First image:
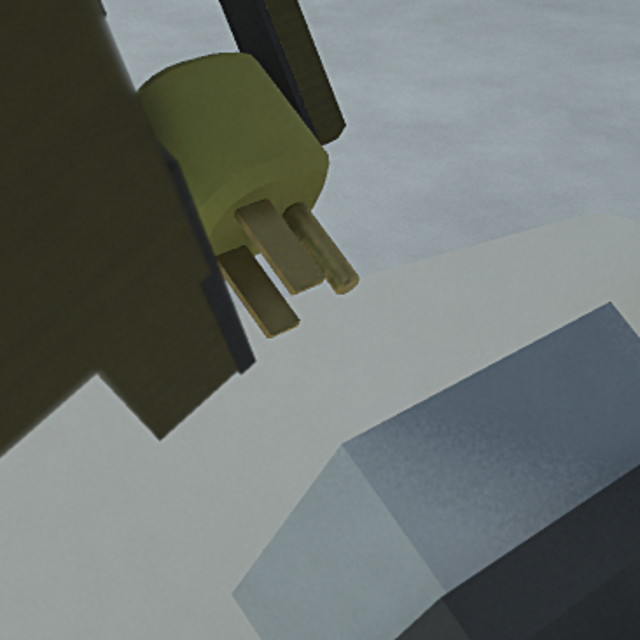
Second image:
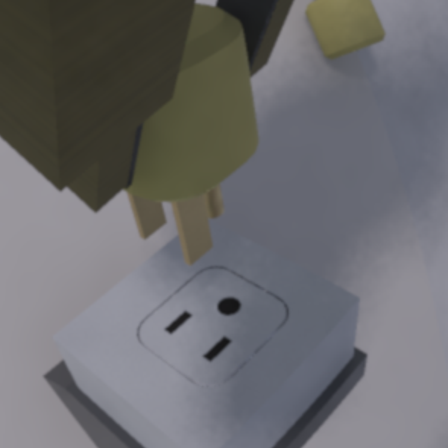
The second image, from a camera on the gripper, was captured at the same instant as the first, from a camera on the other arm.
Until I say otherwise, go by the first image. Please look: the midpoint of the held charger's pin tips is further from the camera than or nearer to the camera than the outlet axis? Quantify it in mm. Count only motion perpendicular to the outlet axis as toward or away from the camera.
further, 0.3 mm
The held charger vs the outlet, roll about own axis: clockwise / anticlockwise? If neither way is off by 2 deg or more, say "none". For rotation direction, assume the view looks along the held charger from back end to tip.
none
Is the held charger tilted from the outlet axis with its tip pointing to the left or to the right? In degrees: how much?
0 deg
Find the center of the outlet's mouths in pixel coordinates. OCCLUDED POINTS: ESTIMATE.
(426, 441)
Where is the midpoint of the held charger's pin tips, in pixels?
(321, 299)
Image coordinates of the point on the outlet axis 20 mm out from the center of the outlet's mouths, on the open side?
(353, 341)
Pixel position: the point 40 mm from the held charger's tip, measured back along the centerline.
(188, 116)
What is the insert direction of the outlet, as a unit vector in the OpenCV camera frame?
[0.58, 0.78, -0.24]
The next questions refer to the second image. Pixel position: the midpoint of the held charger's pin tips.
(193, 228)
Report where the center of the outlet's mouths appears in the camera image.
(212, 321)
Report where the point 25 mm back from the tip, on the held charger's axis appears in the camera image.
(169, 121)
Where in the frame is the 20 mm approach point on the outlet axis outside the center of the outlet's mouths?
(200, 260)
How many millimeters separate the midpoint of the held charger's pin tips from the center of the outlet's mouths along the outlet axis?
28.8 mm
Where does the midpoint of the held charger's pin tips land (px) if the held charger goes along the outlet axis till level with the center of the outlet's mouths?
(211, 320)
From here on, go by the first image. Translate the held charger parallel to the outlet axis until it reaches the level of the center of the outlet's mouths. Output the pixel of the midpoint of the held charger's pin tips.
(425, 442)
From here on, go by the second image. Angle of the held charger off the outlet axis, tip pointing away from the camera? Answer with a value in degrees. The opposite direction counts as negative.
0
